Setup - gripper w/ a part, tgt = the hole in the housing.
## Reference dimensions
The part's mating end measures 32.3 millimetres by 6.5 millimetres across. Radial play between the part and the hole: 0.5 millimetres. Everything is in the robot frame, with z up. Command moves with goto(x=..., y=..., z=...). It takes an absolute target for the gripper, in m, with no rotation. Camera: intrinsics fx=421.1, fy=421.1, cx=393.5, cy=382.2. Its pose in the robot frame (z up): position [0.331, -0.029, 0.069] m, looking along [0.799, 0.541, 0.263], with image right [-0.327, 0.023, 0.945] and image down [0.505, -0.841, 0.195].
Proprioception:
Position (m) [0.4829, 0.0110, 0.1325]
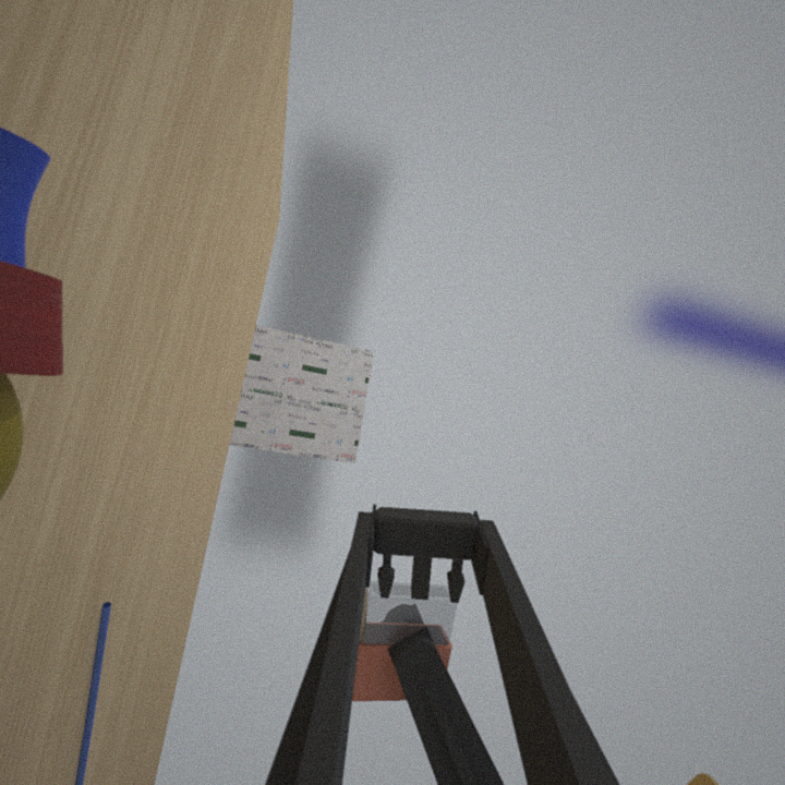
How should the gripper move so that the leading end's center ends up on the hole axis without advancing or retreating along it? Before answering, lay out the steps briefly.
Now at [0.4829, 0.0110, 0.1325]
Move by [0.0143, 0.0106, 0.0041]
x: 0.4829 + 0.0143 = 0.4972
y: 0.0110 + 0.0106 = 0.0216
z: 0.1325 + 0.0041 = 0.1366
Final answer: goto(x=0.4972, y=0.0216, z=0.1366)
